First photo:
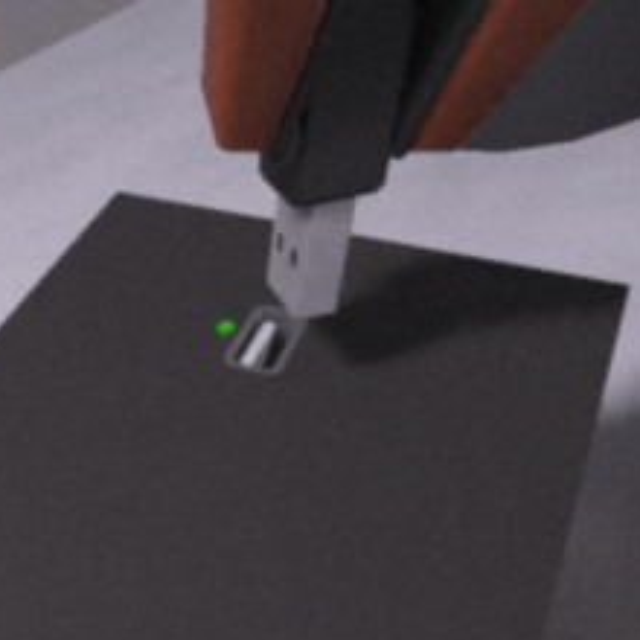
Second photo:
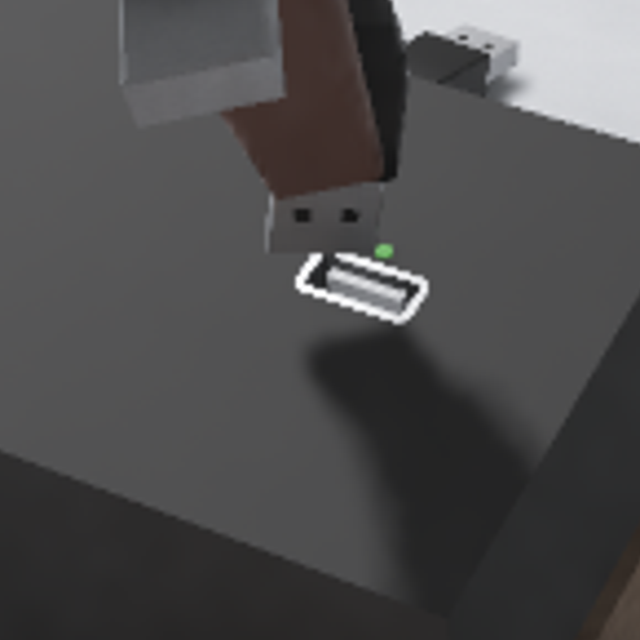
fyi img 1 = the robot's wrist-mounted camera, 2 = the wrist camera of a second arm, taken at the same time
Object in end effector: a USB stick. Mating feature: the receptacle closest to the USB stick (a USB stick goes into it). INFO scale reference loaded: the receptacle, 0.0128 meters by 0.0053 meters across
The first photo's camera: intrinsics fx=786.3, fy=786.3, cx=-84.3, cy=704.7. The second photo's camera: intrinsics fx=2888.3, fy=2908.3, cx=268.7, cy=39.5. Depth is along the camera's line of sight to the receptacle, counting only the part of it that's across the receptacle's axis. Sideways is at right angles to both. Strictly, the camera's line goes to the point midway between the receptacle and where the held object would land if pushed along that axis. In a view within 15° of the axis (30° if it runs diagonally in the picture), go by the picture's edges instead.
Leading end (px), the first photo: (299, 297)
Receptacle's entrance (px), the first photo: (267, 338)
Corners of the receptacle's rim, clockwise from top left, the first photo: (262, 308), (302, 317), (271, 371), (230, 360)
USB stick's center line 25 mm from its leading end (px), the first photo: (340, 29)
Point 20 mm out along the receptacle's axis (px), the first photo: (319, 169)
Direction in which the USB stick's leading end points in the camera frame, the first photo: [0.19, 0.67, 0.72]
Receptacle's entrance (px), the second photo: (362, 284)
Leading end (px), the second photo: (320, 243)
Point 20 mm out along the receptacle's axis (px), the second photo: (348, 157)
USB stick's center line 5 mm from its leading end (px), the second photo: (324, 207)
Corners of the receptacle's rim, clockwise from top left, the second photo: (323, 253), (422, 285), (401, 317), (302, 283)
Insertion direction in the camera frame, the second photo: [0.10, 0.75, 0.66]
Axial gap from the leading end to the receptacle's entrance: 8 mm
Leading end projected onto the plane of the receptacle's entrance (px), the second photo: (326, 292)
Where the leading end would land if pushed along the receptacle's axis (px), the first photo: (279, 357)
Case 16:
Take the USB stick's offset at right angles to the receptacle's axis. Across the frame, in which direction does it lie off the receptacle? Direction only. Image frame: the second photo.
left
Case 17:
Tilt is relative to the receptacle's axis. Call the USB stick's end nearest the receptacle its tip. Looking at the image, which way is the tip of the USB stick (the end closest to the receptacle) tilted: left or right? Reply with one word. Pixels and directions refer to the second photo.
left
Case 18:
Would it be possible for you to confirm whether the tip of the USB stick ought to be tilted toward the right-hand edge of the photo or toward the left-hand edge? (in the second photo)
It ought to be tilted toward the right-hand edge.
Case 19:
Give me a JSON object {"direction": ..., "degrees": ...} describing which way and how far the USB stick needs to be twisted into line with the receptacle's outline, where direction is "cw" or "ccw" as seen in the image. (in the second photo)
{"direction": "cw", "degrees": 31}
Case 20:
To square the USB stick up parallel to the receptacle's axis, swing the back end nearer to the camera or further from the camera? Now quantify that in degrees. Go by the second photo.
Nearer, 6°
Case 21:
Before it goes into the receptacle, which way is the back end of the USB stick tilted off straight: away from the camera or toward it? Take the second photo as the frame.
The back end is tilted 6° away from the camera.
